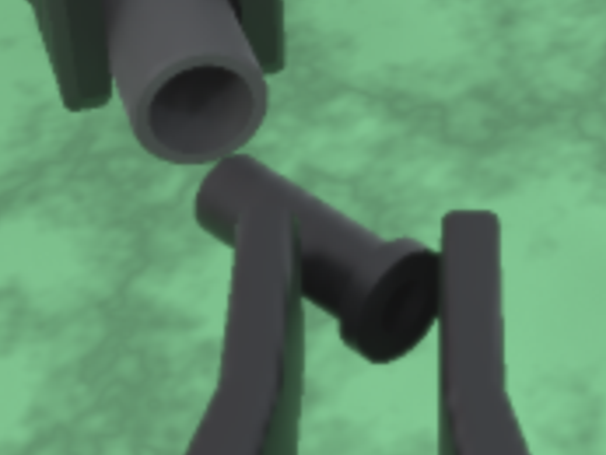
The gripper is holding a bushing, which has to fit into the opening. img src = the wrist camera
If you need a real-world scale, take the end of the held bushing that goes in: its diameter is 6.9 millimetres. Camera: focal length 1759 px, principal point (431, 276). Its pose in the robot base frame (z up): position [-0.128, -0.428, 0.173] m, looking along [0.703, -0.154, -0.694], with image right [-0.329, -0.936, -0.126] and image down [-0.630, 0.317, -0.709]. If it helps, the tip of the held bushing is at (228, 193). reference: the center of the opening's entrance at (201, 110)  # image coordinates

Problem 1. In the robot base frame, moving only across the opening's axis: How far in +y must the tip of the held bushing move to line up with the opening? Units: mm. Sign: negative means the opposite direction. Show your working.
Move right ≈ 0.5 mm, along [0.00, -1.00, 0.10]
Move away from the camera ≈ -2.7 mm, along [0.00, -0.10, -1.00]
y: 0.5 × -1.0 + -2.7 × -0.1 = -0.2 mm
Answer: -0.2

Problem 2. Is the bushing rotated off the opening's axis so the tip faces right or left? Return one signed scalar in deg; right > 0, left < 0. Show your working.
Tip at (228, 193)
10 mm back along its center line: (315, 250)
If it were straight, that would be at (262, 275)
The difference has a component of 58.7 px right
At about 13.52 px/mm, that's 58.7 / 13.52 = 4.3 mm
Its tail end leans asin(4.3 / 10) = 25° that way, so its tip points left
Answer: -25

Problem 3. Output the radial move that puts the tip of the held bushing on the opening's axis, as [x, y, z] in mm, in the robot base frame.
[0.0, -0.3, 2.8]

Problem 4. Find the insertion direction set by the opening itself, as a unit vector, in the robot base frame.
[1.00, 0.00, 0.00]

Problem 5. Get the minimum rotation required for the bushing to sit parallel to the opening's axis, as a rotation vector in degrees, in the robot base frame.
[0, 1, -26]

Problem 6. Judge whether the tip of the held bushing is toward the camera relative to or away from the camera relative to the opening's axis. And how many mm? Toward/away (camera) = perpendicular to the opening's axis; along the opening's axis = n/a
2.7 mm away
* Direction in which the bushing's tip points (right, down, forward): [-0.71, -0.44, 0.55]
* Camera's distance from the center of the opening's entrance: 14.2 cm
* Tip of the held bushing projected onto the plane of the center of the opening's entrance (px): (205, 138)
